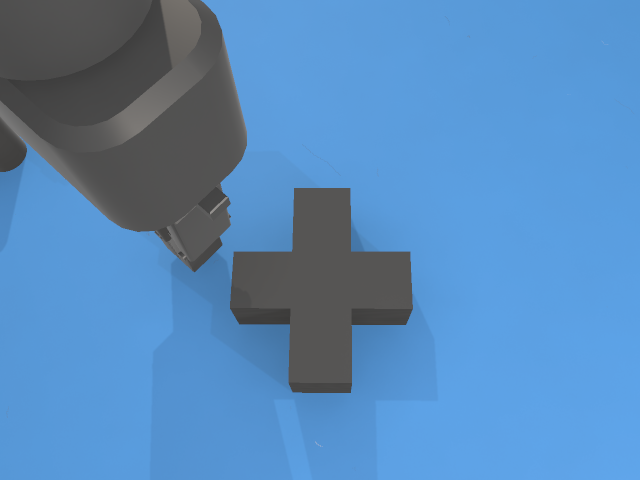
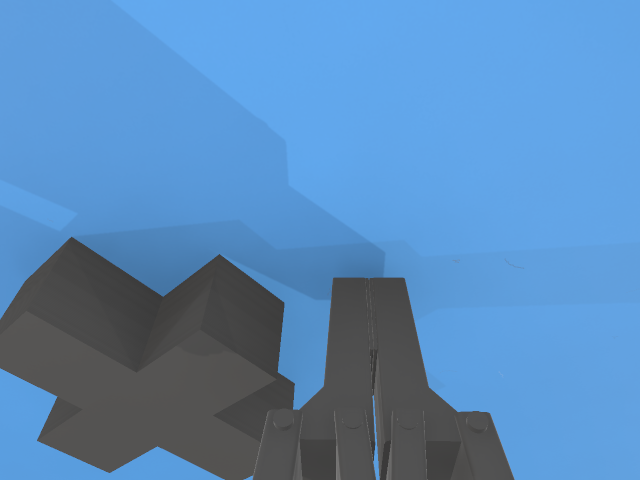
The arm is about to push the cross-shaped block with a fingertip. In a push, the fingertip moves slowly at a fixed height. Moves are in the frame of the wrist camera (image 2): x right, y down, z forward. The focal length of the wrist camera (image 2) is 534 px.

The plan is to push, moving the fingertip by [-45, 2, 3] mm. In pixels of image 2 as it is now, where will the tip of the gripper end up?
[218, 306]

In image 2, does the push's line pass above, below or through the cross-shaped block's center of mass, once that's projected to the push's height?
Above it

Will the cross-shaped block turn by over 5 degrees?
Yes
